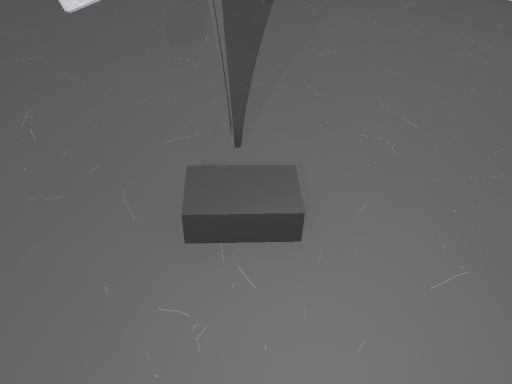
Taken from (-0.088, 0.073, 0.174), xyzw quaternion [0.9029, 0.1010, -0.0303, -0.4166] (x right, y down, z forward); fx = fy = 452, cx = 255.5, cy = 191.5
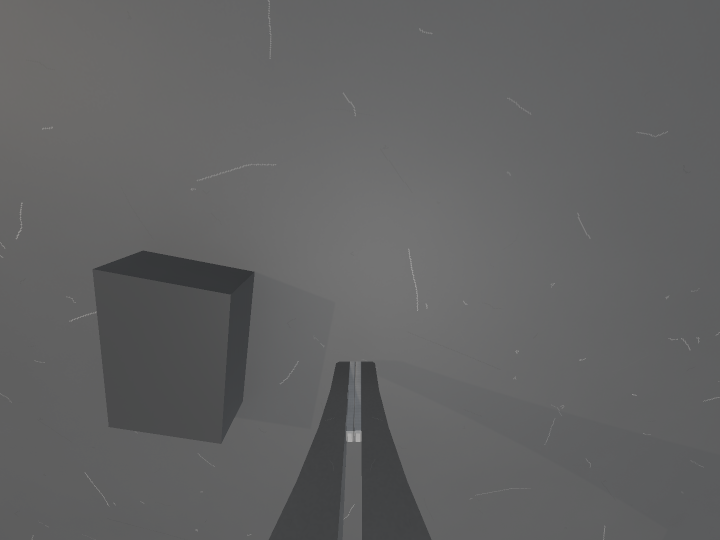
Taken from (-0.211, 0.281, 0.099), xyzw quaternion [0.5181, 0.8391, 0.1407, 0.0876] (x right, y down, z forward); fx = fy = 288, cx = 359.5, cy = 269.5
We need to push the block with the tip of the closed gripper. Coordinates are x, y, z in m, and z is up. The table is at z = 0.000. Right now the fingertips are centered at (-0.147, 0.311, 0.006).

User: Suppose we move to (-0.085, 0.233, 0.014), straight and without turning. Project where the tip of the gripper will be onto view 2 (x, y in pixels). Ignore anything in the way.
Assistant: (100, 423)

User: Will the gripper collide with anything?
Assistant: Yes.

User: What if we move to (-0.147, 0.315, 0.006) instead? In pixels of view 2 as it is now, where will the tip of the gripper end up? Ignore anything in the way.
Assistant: (365, 368)

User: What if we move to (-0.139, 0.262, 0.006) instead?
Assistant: (227, 330)

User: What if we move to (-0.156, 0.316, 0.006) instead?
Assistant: (377, 352)
